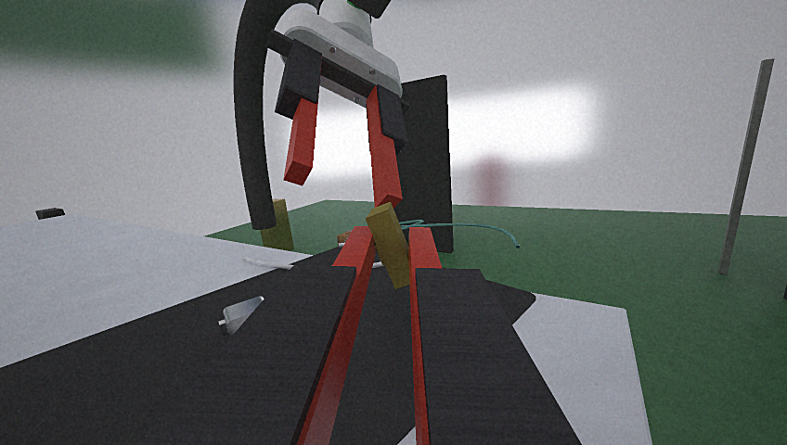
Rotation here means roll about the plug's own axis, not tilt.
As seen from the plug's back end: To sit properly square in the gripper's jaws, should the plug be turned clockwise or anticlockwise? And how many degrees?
Clockwise, 22°
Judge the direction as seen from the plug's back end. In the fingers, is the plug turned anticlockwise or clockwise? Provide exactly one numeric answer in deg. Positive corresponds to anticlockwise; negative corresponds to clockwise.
22
